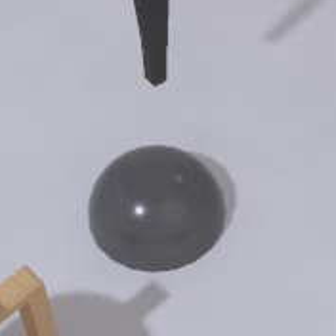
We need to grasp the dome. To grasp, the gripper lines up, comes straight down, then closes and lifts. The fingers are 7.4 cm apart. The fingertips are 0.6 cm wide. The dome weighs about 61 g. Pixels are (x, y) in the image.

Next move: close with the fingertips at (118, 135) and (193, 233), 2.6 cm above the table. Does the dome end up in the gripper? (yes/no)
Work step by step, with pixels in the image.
Way in: clear.
The fingers overlap it by 1.0 cm from their tips.
They meet a corner or a slope.
That's too steep for friction to hold.
Answer: no
